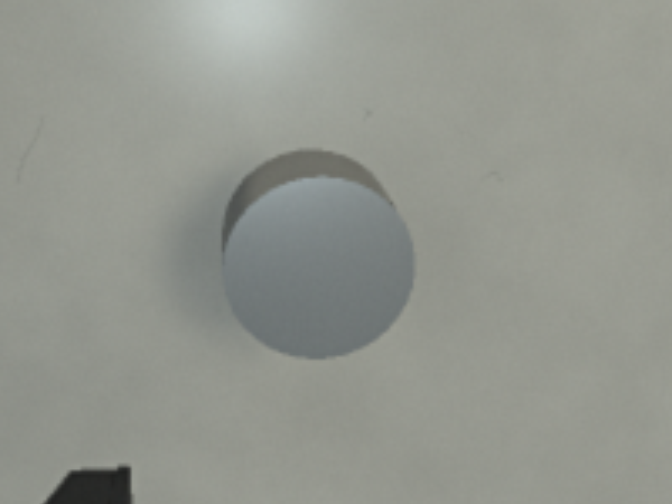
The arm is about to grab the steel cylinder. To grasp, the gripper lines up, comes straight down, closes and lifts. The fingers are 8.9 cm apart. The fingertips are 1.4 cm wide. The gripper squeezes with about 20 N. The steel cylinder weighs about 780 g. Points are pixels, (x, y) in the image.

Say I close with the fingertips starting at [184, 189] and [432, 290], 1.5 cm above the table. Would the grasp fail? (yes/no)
no
